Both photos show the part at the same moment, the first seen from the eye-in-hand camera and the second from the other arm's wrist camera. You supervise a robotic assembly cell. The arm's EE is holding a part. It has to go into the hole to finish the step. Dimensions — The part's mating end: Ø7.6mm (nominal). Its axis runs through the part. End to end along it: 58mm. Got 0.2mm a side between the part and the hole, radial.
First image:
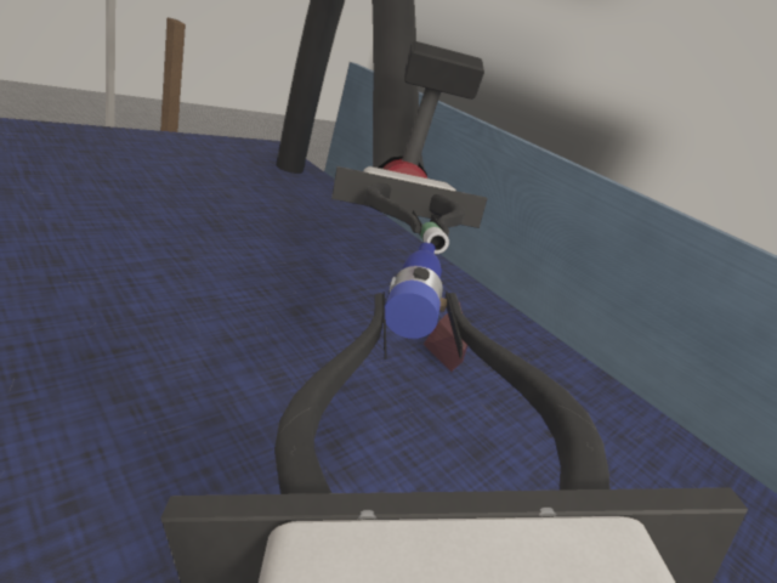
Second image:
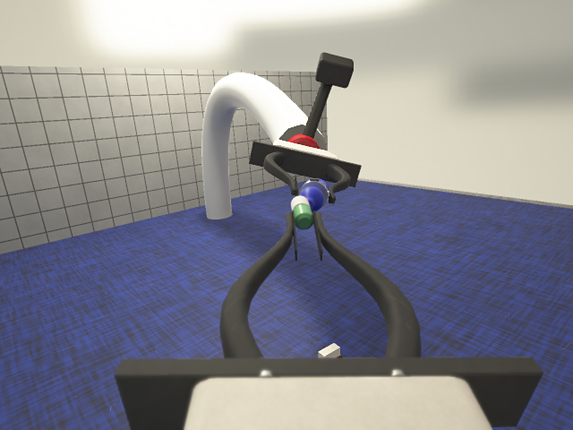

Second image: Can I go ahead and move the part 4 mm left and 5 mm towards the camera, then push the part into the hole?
Not yet. Swing the part's rear end 9.4° left and 17.5° towards the camera, pivoting on its tip. Then make that move, and slide it straight in.
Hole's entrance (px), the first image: (437, 242)
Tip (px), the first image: (427, 249)
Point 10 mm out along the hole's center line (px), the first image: (442, 248)
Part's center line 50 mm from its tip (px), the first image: (413, 305)
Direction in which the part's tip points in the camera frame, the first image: [0.17, -0.52, 0.83]
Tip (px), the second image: (307, 206)
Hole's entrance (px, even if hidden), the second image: (299, 204)
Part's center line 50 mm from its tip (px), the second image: (314, 193)
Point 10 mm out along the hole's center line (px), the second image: (297, 197)
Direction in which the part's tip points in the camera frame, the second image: [-0.16, 0.23, -0.96]
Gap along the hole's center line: 4 mm
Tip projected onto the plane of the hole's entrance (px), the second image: (308, 208)
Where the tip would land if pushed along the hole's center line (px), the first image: (425, 247)
